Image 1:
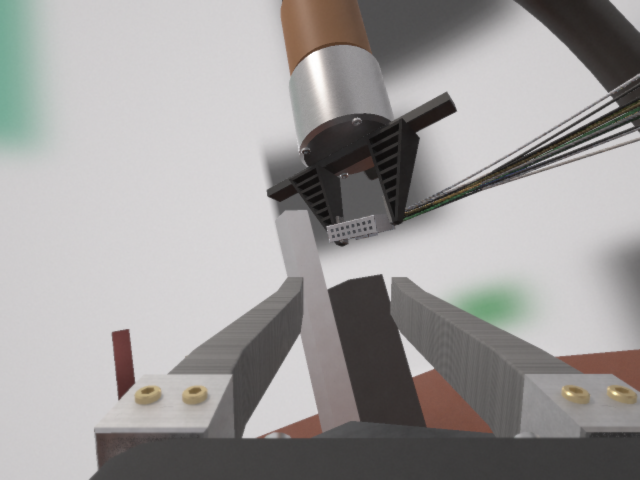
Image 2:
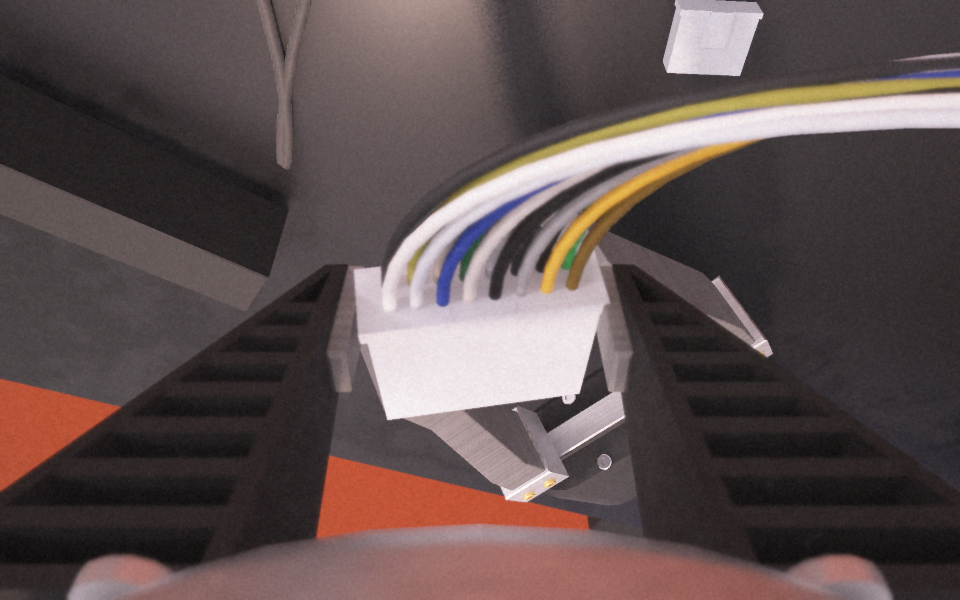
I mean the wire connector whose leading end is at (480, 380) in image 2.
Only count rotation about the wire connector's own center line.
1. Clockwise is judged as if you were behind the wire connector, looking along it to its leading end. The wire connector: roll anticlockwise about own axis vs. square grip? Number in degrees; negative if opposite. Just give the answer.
9

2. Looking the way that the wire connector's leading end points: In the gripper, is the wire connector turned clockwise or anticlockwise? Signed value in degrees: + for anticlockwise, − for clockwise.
9

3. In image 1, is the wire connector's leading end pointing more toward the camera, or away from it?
Toward

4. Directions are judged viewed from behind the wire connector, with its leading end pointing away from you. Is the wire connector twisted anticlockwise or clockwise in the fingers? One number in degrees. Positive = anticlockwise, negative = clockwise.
9

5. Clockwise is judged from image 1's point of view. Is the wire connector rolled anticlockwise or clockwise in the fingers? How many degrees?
Clockwise, 9°
